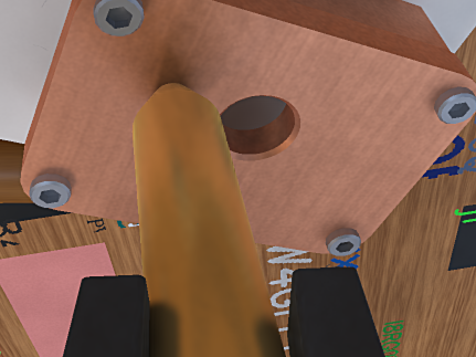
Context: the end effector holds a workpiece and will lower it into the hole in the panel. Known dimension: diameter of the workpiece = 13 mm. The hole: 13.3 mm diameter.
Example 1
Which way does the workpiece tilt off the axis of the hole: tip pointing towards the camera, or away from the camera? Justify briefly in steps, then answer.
If it were straight, the workpiece would be seen about 41° from end-on
It's seen about 33° from end-on
Its back end leans 41 - 33 = 8° towards the camera, so its tip points away from the camera
Final answer: away
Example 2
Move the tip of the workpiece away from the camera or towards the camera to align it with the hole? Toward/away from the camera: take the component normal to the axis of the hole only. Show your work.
Tip at (172, 99), hole at (256, 129)
Gap along the axis ≈ 0.6 mm
Pushed straight in, it lands at (172, 97)
Its miss has a component of 47.3 px towards the camera
Scale that way ≈ 4.58 px/mm
Offset = 47.3 / 4.58 = 10.3 mm
Final answer: away
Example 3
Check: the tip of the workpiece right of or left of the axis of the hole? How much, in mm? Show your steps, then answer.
Tip at (172, 99), hole at (256, 129)
Gap along the axis ≈ 0.6 mm
Pushed straight in, it lands at (172, 97)
Its miss has a component of 76.8 px left
Scale that way ≈ 6.23 px/mm
Offset = 76.8 / 6.23 = 12.3 mm
Final answer: left, 12.3 mm
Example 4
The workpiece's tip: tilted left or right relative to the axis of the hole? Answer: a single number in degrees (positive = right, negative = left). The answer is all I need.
-2
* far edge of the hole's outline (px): (260, 156)
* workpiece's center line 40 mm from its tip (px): (208, 307)
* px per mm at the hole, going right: 6.0
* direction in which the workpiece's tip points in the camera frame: [-0.14, -0.54, 0.83]
